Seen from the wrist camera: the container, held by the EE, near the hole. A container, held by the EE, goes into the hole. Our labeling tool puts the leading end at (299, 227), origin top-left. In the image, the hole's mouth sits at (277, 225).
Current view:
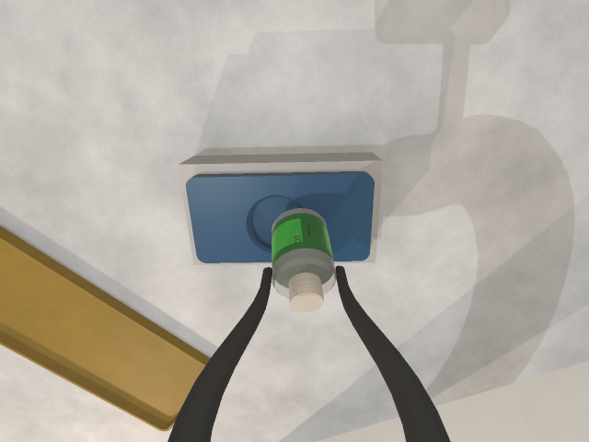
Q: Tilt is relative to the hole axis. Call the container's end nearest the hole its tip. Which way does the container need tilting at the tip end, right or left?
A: Right

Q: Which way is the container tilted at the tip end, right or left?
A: Left

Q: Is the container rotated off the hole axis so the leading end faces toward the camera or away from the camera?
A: Toward

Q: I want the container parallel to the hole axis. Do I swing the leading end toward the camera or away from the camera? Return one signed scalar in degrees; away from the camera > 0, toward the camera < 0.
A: 18

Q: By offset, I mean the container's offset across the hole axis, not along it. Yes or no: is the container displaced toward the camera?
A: Yes

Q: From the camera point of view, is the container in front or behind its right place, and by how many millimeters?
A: In front, 4.1 mm

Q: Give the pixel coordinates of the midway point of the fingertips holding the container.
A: (303, 270)

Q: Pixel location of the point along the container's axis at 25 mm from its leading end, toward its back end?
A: (302, 257)

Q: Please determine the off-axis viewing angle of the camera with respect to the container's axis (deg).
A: 41

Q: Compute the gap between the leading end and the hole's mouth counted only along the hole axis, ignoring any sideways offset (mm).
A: 10.0

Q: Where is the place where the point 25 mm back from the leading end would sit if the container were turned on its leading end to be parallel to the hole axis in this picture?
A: (298, 245)

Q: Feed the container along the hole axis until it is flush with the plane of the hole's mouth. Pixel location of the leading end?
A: (299, 221)
